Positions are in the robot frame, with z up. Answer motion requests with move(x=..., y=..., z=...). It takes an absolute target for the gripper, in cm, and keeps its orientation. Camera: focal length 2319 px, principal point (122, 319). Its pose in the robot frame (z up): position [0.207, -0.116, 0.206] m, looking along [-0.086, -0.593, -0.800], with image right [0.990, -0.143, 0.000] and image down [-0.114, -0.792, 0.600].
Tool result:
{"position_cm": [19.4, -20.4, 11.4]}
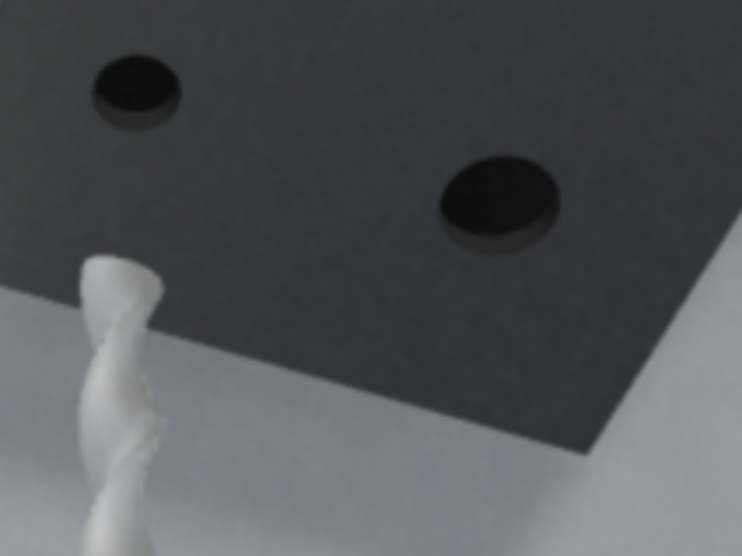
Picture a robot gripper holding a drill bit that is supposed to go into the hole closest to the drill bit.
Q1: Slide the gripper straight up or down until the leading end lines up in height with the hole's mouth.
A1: move(x=19.4, y=-20.4, z=9.1)
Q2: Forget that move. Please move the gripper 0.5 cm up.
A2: move(x=19.4, y=-20.4, z=11.9)
